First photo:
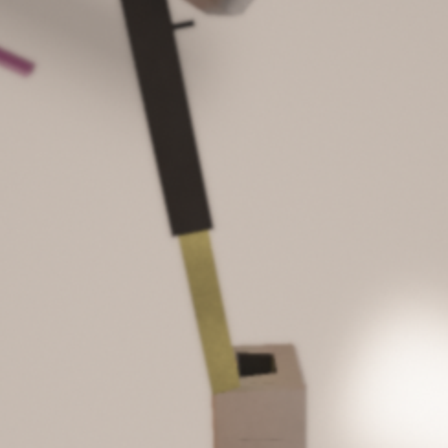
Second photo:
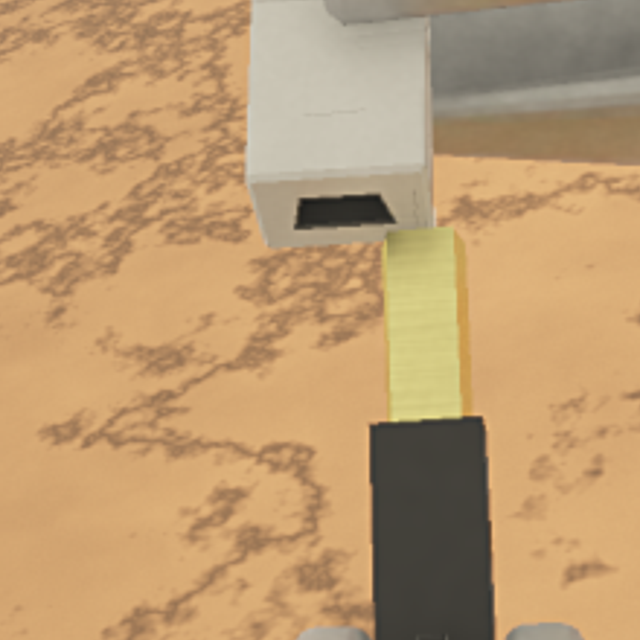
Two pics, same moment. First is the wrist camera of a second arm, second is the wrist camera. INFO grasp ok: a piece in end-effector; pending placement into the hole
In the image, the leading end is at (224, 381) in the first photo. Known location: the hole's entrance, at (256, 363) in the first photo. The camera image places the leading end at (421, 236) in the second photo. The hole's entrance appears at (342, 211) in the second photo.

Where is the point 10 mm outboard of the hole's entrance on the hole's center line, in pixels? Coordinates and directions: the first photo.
(253, 258)
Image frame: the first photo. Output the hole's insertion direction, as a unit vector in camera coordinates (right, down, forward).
[0.03, 0.93, 0.37]
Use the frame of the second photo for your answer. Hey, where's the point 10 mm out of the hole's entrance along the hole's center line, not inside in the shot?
(341, 337)
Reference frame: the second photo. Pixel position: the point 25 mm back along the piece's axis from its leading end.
(433, 584)
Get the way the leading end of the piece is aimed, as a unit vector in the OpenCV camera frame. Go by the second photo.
[-0.03, -0.96, 0.27]
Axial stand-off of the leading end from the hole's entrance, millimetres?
0.3 mm
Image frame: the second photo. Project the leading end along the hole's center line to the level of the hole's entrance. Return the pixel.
(421, 232)
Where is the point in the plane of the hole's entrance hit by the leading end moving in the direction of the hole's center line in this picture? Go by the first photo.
(224, 384)
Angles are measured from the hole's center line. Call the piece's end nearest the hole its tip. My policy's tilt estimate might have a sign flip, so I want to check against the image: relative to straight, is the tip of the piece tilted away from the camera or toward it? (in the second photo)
The tip is tilted toward the camera.
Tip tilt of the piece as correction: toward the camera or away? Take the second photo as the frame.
As correction, the tip should be tilted 9° away from the camera.
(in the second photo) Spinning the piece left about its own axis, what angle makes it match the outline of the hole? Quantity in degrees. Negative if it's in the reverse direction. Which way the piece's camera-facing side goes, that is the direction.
-2
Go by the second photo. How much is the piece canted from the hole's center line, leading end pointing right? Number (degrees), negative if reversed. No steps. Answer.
-1
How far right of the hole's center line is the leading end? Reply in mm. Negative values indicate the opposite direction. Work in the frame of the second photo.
5.5
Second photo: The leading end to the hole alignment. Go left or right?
left
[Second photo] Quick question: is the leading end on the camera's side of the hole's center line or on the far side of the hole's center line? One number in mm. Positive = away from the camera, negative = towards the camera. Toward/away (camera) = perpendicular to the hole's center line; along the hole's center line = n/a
2.5
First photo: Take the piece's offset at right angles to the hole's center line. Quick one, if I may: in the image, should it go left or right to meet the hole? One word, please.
right
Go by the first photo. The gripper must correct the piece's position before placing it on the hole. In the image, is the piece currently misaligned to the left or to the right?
To the left
